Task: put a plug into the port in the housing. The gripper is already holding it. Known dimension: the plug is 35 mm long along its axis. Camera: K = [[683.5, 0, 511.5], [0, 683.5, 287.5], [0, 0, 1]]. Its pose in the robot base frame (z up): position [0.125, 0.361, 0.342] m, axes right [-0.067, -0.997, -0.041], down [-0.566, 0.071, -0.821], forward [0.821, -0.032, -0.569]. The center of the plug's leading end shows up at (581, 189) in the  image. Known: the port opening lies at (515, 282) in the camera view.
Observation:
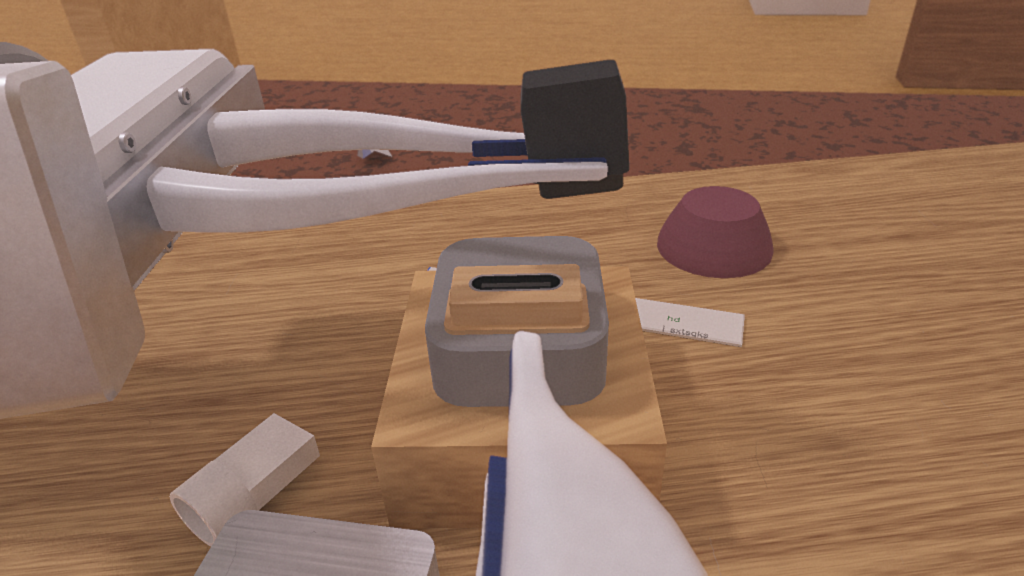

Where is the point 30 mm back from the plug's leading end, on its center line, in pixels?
(571, 90)

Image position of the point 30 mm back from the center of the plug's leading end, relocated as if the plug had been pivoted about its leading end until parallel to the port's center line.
(583, 84)

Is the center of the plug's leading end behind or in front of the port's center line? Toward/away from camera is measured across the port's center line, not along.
behind

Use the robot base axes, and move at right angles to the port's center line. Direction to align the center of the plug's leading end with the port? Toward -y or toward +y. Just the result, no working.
+y

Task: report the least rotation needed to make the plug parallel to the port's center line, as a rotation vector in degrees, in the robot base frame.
[7, 6, 0]

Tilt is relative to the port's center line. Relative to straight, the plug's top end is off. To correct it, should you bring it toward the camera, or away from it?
away

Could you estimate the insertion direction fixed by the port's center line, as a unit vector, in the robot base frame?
[0.00, 0.00, -1.00]

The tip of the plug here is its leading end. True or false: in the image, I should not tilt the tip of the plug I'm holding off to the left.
False

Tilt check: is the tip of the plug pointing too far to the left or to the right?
right

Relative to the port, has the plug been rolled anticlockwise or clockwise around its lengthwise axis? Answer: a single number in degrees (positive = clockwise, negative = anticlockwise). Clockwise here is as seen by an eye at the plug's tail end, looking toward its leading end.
0

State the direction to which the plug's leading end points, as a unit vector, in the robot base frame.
[0.11, -0.12, -0.99]

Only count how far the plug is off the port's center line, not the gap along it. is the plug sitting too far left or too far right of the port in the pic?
too far right

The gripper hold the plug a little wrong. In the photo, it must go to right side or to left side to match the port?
Left side
